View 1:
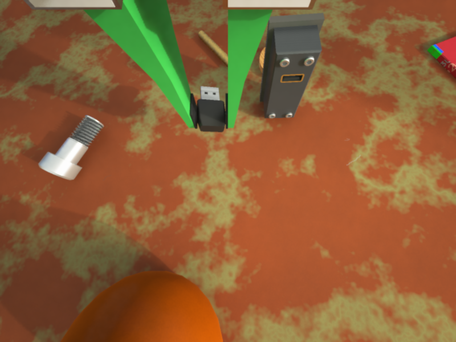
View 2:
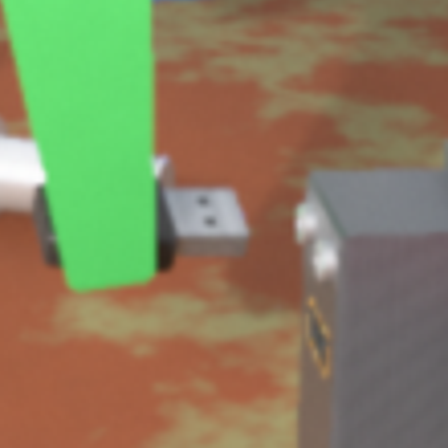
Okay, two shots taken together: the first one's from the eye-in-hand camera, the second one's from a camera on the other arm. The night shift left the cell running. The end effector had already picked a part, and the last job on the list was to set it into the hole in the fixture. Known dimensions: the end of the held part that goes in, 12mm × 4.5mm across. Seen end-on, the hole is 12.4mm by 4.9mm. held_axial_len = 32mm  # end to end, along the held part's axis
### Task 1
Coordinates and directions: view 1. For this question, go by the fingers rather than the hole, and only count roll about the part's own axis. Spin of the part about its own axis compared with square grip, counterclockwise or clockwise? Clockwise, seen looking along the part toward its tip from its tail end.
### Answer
Clockwise
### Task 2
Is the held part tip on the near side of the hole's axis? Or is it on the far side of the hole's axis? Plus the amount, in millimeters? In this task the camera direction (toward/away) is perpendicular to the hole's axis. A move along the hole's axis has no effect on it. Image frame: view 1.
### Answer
0.9 mm to the far side
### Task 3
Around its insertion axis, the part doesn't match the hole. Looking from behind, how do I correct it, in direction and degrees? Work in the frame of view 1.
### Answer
Counter-clockwise by 16°
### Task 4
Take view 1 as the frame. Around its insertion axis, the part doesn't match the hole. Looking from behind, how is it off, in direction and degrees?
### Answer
Clockwise by 16°
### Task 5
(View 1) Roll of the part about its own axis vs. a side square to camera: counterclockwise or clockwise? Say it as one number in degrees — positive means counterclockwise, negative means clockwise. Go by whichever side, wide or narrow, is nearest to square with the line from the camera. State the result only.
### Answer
-10
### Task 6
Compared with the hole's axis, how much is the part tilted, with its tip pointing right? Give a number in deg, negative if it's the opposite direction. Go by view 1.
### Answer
-7
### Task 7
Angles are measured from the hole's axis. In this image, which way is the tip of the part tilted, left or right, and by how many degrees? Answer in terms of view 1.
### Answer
Left, 7 degrees
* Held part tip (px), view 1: [209, 89]
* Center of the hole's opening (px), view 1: [292, 78]
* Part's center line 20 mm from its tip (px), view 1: [211, 113]
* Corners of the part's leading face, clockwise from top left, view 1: [200, 85], [218, 87], [217, 92], [200, 91]
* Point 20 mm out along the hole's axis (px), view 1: [295, 104]
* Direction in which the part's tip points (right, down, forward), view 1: [-0.10, -0.92, 0.38]
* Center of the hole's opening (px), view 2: [318, 337]
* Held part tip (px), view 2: [239, 223]
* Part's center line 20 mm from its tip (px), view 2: [115, 223]
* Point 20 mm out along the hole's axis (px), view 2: [168, 342]
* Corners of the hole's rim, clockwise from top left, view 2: [310, 302], [327, 338], [326, 373], [309, 335]
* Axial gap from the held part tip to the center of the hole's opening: 2.5 mm
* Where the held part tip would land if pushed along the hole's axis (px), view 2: [255, 222]
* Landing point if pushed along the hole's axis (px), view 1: [209, 86]
